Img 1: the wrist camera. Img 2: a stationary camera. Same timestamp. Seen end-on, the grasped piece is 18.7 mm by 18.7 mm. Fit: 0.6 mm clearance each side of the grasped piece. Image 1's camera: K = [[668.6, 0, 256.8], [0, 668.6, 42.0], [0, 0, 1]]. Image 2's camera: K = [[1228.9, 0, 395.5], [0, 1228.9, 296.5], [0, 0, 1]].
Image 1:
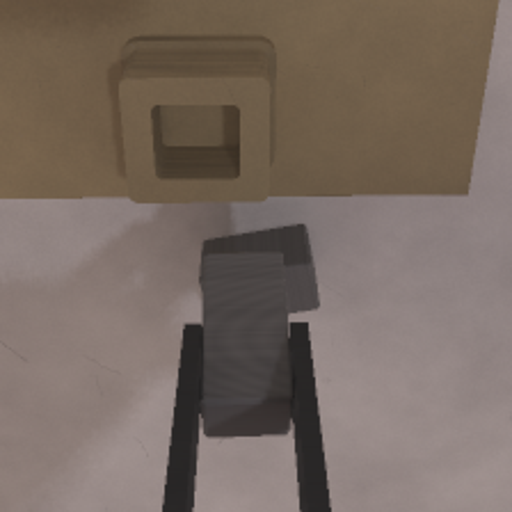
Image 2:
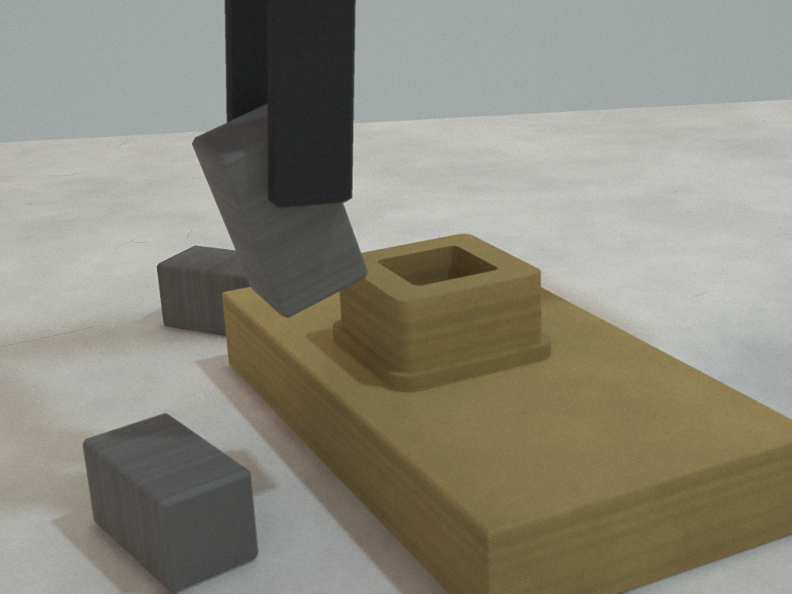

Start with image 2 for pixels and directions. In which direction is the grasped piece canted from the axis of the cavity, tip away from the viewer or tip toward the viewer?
Away

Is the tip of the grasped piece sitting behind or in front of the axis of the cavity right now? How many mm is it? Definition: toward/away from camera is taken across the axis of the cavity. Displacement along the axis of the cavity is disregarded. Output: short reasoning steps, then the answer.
Image 2: tip at [310, 284], cavity at [436, 264]
Image 1: tip at [243, 271], cavity at [196, 143]
Let g be the gap along the axis, d the offset away from image 2's camera, and s the offset to the right in image 2
s ≈ -25.9 mm
In image 2 it looks -2.8 mm out along the axis: 0.95 g + 0.32 d + 0.02 s = -2.8
In image 1 it looks 14.8 mm across the axis (right is positive): -0.96 d + 0.28 s = 14.8
Solving: g = 5.3 mm, d = -23.0 mm
So: 23.0 mm in front

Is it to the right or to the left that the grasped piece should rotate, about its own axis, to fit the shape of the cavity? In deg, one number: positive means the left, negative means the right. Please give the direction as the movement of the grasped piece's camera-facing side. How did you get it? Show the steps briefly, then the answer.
Across its tip, its midline runs from [271, 303] to [347, 264]
Matched to the cavity, that would run from [272, 303] to [347, 264]
So it's rolled about 0°
So: 0

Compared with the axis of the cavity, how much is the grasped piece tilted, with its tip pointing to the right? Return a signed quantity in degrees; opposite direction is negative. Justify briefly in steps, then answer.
Tip at [310, 284]
30 mm back along its center line: [256, 146]
If it were straight, that would be at [298, 132]
The difference has a component of 41.4 px to the left
At about 5.44 px/mm, that's 41.4 / 5.44 = 7.6 mm
Its tail end leans asin(7.6 / 30) = 15° that way, so its tip points to the right
So: 15
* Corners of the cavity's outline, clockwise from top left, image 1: [150, 105], [239, 104], [240, 178], [155, 179]
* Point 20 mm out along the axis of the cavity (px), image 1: [190, 196]
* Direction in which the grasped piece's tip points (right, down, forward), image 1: [-0.04, -0.65, 0.76]
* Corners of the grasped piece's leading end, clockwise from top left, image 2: [256, 290], [330, 252], [365, 277], [288, 318]
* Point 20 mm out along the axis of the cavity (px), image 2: [433, 173]
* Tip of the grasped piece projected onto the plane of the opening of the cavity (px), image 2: [311, 309]
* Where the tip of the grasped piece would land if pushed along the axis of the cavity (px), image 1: [243, 255]
